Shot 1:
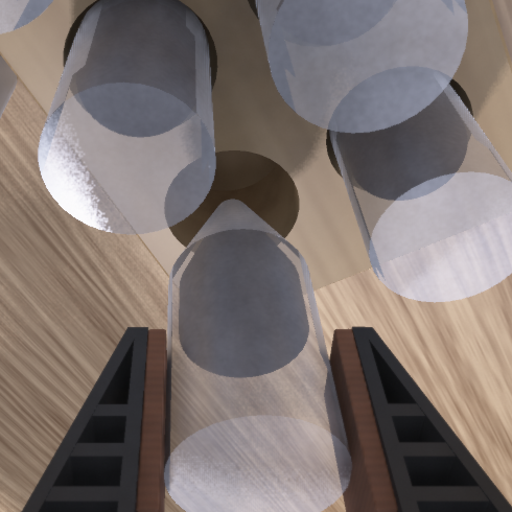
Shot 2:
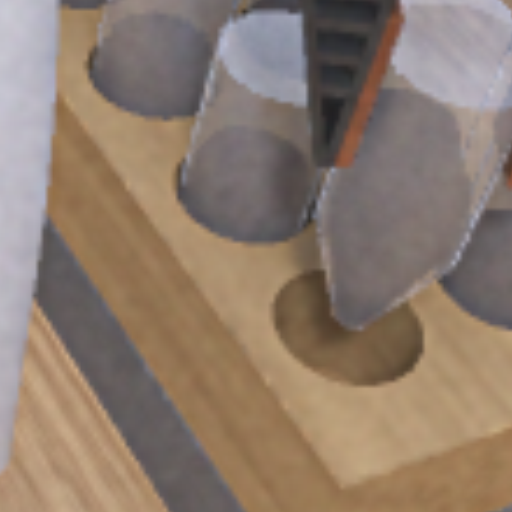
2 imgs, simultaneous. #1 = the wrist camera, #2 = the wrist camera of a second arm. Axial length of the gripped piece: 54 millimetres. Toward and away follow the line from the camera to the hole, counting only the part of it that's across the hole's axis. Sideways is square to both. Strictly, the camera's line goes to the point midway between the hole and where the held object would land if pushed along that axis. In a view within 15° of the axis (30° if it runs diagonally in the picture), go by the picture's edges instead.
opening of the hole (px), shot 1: [231, 208]
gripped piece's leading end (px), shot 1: [232, 211]
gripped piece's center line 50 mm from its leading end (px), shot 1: [255, 447]
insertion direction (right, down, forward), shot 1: [0.00, -0.58, 0.81]
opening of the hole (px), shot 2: [348, 325]
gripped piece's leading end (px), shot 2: [350, 317]
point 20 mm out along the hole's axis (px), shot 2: [384, 238]
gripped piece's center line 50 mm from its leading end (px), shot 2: [453, 76]
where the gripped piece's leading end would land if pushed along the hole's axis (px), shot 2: [347, 323]
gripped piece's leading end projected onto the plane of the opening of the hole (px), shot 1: [231, 206]
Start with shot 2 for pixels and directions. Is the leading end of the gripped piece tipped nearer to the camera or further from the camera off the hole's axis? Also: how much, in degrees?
0°
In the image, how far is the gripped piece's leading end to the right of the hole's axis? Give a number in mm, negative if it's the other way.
-0.2
